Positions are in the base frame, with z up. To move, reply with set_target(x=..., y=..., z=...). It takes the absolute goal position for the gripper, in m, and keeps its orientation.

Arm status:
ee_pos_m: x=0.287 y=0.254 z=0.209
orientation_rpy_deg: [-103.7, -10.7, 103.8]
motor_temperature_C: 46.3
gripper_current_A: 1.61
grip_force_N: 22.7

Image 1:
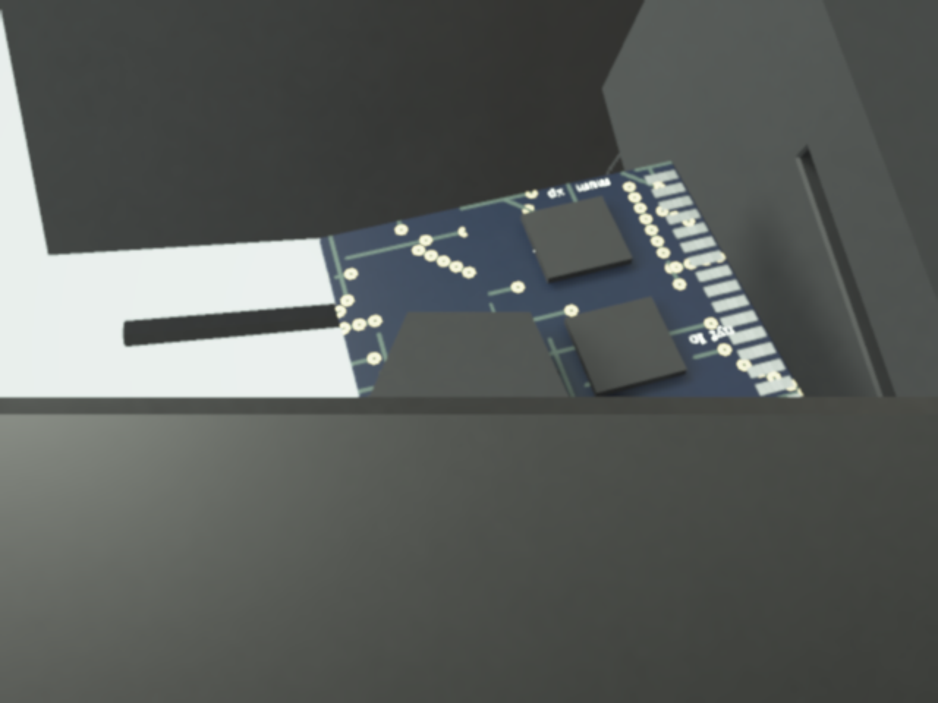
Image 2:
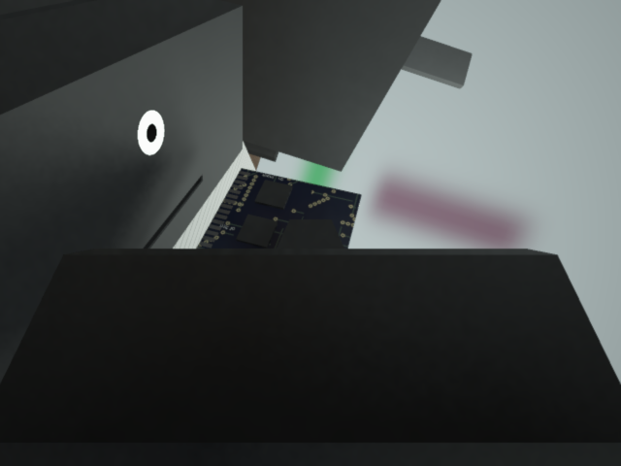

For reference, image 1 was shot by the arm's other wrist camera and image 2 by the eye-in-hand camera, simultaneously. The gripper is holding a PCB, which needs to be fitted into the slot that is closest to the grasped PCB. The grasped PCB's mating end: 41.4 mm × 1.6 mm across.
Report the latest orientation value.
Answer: [-103.7, -10.7, 103.8]
